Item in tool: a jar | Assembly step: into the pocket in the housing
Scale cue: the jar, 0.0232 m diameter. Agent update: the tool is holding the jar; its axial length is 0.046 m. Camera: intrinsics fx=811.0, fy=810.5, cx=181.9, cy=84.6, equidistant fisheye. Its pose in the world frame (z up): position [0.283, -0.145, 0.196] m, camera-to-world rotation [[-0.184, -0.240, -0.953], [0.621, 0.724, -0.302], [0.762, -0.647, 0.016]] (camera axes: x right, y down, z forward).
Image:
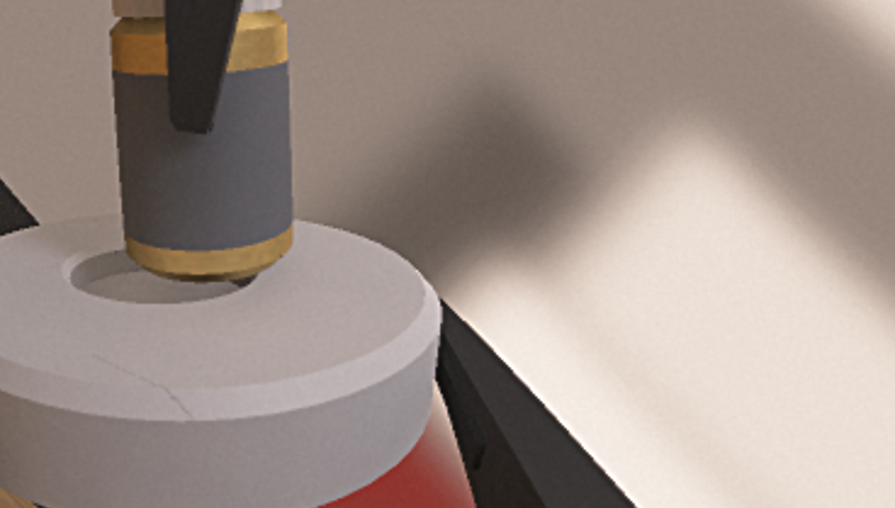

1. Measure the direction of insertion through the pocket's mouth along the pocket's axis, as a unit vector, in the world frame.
[-0.35, 0.68, -0.64]
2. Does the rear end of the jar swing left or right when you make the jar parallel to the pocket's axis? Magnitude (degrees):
right, 3°
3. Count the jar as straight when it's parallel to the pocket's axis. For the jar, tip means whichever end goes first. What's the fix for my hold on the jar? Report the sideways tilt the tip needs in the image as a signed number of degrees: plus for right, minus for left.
-3°
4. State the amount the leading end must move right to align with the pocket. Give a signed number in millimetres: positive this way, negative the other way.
-6.9
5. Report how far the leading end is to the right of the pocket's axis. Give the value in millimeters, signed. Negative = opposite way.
6.9
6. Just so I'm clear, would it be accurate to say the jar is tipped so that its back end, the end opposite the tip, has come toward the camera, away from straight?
Yes
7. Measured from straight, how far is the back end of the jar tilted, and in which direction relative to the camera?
2°, toward the camera
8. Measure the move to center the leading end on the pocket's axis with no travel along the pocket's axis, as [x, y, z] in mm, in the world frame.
[0.1, -4.8, -5.1]
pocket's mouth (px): (160, 266)
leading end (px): (209, 256)
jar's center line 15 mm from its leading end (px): (204, 151)
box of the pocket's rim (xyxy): [69, 239, 251, 300]
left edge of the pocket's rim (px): (70, 265)
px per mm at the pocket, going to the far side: 2.4
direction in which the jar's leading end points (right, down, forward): [0.05, 0.99, 0.15]
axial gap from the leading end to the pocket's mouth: 2.1 mm
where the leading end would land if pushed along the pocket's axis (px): (209, 270)
